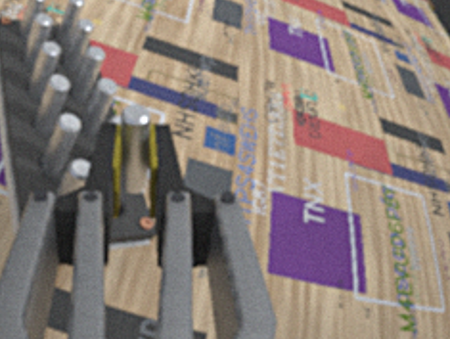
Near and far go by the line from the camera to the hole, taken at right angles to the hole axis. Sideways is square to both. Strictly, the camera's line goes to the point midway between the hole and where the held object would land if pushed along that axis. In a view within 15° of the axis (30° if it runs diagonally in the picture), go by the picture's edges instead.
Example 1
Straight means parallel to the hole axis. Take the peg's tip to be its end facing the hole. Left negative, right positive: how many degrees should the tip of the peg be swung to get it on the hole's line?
-19°

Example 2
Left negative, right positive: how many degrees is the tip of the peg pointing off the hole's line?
19°

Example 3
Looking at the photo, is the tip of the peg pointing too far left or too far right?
It's pointing too far right.

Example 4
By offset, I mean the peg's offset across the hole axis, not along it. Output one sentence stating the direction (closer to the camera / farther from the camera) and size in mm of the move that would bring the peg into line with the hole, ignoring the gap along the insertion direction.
Move it 5.6 mm farther from the camera.

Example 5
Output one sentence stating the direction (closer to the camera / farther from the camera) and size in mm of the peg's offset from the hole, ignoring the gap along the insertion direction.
The peg is 5.6 mm closer to the camera.

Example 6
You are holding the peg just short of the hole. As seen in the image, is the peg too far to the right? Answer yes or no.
Yes
